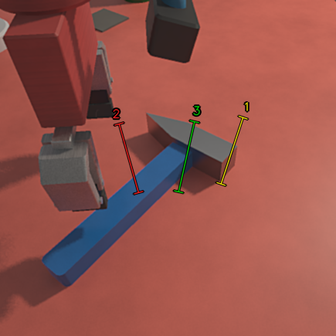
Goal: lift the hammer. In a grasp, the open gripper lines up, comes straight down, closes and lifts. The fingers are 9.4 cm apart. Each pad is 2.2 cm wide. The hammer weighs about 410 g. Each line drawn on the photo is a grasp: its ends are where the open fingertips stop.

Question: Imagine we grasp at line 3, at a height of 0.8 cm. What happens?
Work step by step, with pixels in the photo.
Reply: Open fingertips: (178, 191) and (194, 121)
Way in: clear.
The fingers overlap it by 1.7 cm from their tips.
Width at the pads: 5.2 cm
Once gripped, the pads press on it about 30° from head-on.
Weight: about 410 g
Center of mass: (188, 151), 0.2 cm horizontally from the middle of where it's gripped
The pads can hold that.
Answer: It's held firmly, and lifts cleanly.
